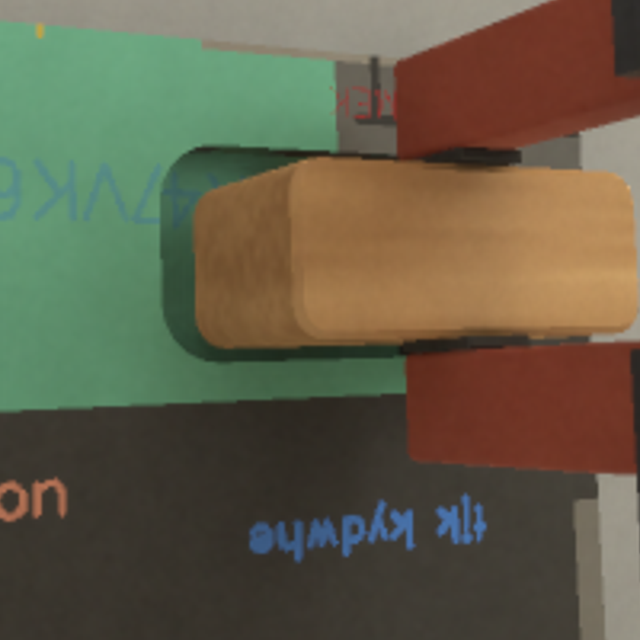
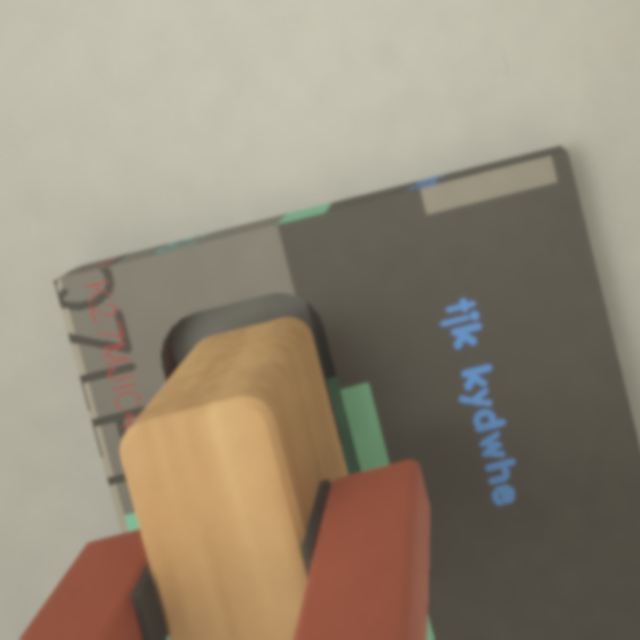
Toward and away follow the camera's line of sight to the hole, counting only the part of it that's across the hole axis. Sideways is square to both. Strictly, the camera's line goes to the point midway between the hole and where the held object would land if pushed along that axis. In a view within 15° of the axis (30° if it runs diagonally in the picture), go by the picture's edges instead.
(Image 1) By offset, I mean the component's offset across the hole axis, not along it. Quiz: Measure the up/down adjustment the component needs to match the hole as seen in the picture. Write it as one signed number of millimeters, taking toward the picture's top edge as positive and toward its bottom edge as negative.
+2.1 mm

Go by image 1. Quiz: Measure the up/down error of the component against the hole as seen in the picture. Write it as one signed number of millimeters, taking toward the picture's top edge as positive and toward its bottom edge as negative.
-2.1 mm
